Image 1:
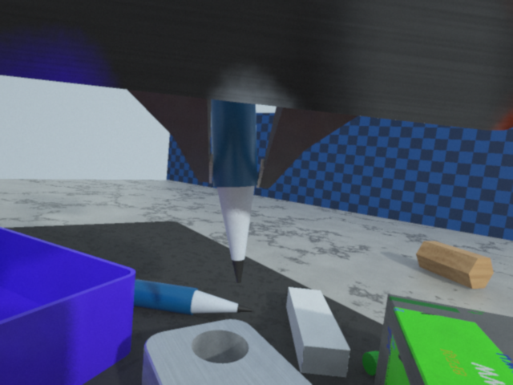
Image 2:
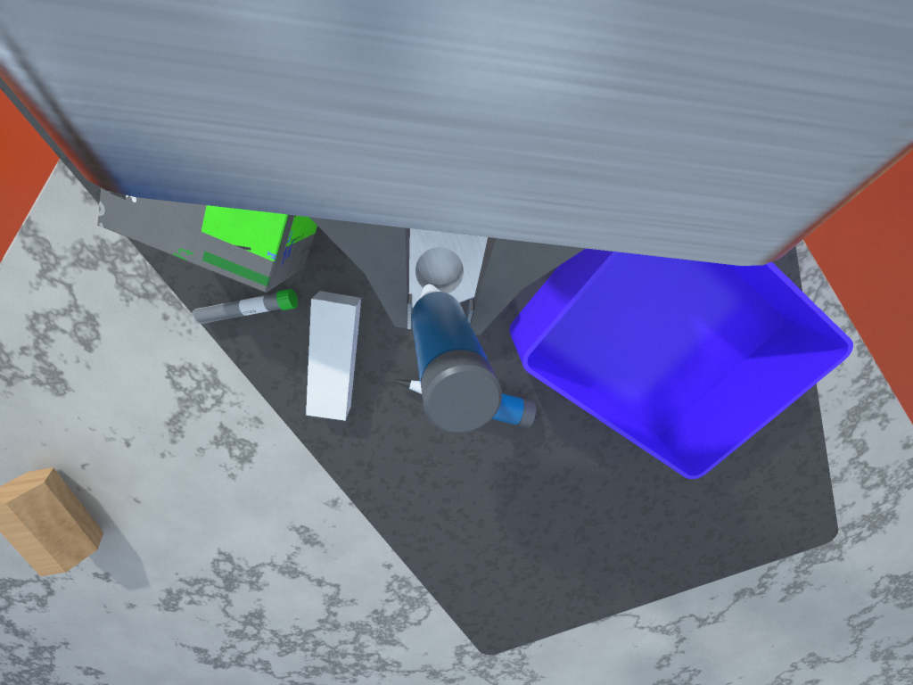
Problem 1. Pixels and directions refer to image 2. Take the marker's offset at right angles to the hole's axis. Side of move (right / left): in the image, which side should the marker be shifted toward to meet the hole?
Right
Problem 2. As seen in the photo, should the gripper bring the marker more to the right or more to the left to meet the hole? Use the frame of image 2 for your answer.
It should bring it more to the right.
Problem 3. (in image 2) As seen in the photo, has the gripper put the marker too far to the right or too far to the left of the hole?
It has put it too far to the left.
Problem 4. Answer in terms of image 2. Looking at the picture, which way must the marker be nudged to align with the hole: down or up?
Down
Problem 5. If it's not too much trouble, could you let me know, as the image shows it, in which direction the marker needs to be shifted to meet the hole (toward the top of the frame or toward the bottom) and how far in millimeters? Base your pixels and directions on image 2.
Toward the bottom of the frame, 2 mm
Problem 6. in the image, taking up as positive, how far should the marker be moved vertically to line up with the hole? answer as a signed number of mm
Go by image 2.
-2 mm
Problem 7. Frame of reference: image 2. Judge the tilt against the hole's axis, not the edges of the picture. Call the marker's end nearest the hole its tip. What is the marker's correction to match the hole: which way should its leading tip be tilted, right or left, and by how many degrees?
Right, 7 degrees
